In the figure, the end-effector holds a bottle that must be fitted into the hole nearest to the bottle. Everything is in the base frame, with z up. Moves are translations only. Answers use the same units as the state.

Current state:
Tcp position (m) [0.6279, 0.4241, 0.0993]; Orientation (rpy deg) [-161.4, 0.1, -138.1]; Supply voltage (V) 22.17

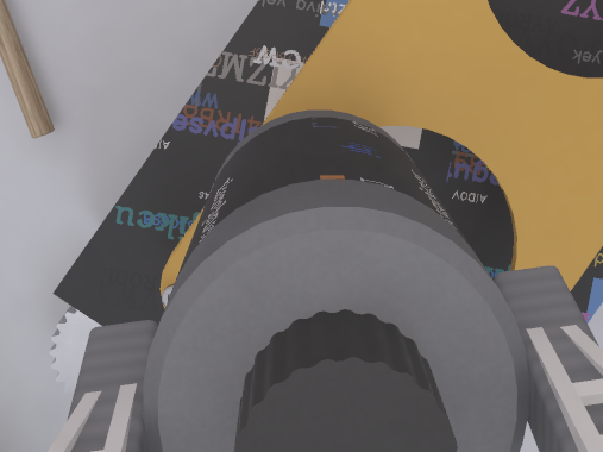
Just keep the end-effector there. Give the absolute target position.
[0.6279, 0.4241, 0.0993]
